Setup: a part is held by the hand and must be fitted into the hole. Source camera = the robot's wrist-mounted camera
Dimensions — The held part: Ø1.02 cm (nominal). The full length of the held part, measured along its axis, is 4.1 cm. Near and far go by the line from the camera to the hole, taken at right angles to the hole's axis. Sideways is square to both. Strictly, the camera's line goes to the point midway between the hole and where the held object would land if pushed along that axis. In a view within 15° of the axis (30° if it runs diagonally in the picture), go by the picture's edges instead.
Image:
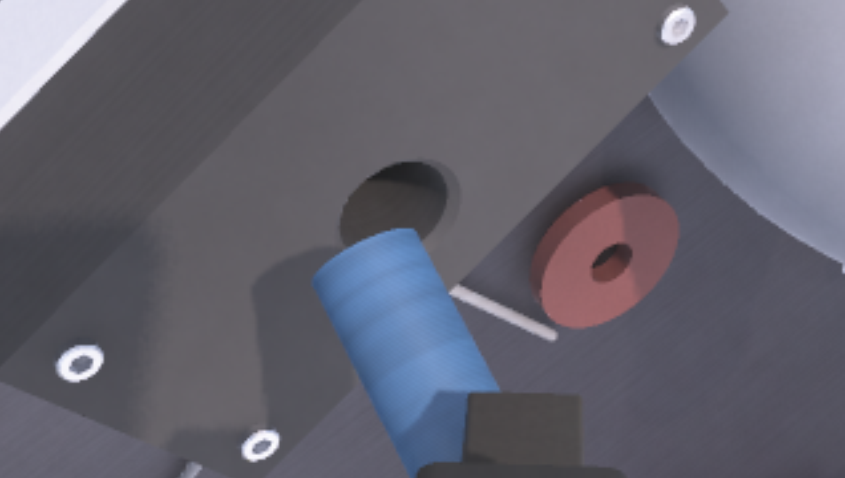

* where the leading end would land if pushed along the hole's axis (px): (298, 168)
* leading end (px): (364, 258)
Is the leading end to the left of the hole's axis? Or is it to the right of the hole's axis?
left
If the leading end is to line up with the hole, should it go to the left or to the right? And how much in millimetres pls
4.9 mm right
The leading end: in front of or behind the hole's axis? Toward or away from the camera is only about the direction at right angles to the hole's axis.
in front
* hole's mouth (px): (399, 217)
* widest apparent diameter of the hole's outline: 121 px
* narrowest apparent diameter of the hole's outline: 82 px
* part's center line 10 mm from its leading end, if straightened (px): (416, 328)
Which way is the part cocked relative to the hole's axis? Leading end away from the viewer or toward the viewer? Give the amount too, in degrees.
26.2 deg toward
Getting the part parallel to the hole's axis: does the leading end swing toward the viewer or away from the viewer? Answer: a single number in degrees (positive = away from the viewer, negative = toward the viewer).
26.2
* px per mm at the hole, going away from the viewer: 6.7
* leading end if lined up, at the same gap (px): (466, 303)
